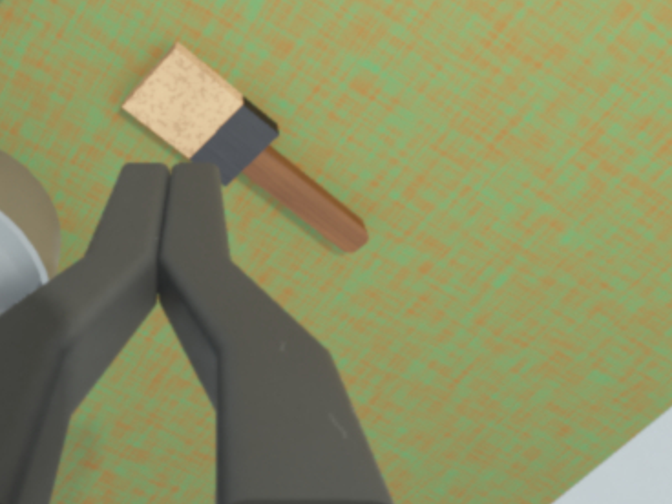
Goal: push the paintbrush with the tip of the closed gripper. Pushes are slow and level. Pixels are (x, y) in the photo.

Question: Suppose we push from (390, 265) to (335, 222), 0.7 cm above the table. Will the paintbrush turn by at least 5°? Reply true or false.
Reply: false

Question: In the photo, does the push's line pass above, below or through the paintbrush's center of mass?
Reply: Through it

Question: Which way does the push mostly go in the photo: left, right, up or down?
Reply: left
